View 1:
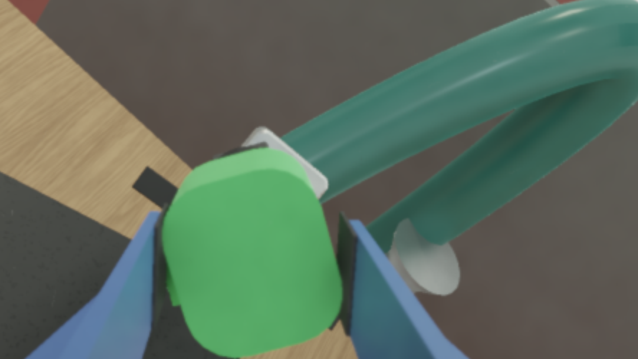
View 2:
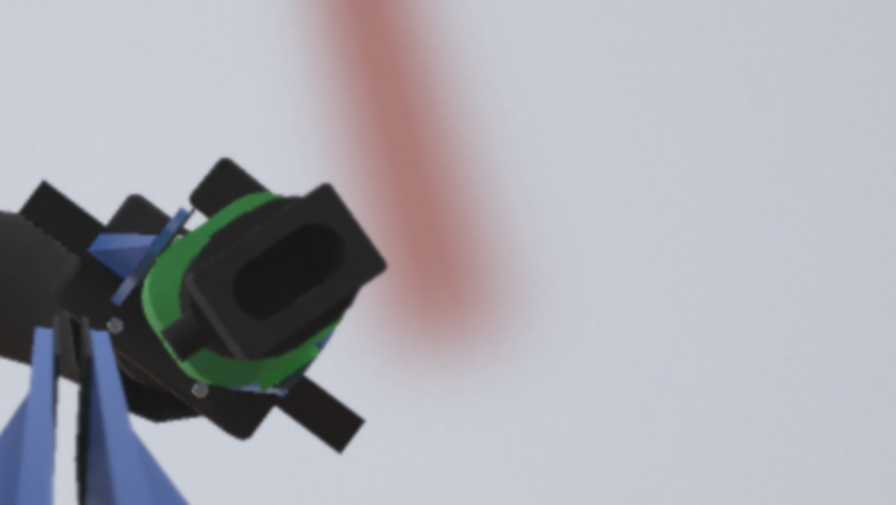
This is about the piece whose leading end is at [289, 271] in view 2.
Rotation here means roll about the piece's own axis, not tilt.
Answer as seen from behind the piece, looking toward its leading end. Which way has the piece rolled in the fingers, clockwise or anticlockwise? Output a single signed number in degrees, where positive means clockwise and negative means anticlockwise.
-18.3
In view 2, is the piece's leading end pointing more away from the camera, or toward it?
toward
